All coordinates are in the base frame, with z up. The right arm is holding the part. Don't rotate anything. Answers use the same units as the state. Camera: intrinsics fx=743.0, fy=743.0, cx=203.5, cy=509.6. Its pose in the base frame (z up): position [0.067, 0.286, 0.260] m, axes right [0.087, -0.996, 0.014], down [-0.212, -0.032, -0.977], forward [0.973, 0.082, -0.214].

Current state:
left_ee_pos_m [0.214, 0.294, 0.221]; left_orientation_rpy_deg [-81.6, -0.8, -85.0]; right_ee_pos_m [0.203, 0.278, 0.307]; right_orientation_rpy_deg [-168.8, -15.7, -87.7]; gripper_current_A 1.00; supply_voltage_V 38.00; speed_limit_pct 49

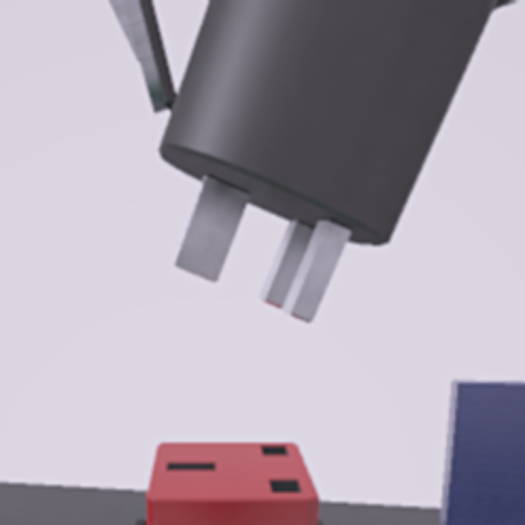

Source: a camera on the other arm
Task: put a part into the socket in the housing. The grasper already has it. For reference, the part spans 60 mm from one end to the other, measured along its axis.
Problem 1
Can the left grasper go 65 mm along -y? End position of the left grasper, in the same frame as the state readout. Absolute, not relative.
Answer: [0.214, 0.229, 0.221]
